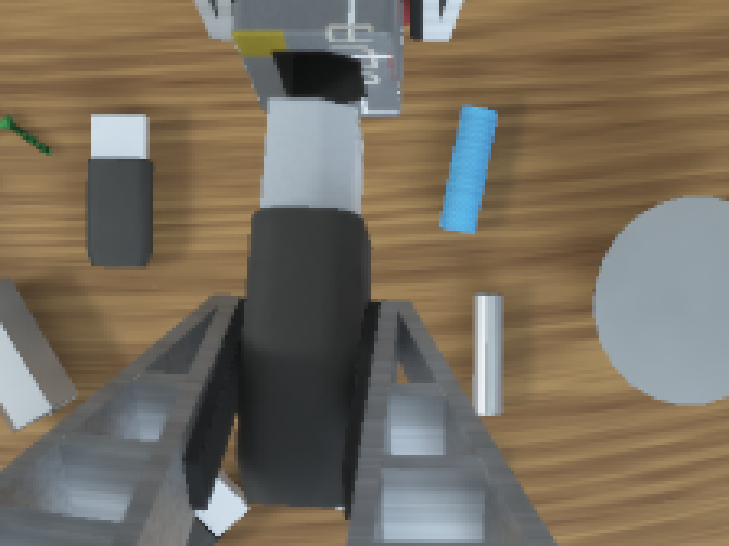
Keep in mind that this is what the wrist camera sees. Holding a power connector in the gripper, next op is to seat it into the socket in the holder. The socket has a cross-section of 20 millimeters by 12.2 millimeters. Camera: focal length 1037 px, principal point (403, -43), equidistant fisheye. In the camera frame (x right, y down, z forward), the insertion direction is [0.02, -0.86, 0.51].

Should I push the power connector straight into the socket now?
Yes. It's lined up and straight, so slide it straight in.
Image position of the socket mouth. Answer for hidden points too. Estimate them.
(322, 79)
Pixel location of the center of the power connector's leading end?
(319, 124)
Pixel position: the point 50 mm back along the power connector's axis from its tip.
(302, 479)
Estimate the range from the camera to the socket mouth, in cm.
15.1 cm
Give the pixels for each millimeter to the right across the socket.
6.9
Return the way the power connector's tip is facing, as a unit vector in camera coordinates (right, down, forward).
[0.02, -0.86, 0.51]
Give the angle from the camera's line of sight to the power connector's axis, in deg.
69°
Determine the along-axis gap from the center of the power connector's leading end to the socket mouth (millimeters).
7.0 mm
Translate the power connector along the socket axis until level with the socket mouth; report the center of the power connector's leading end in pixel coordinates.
(322, 79)
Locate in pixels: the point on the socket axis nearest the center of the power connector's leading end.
(319, 124)
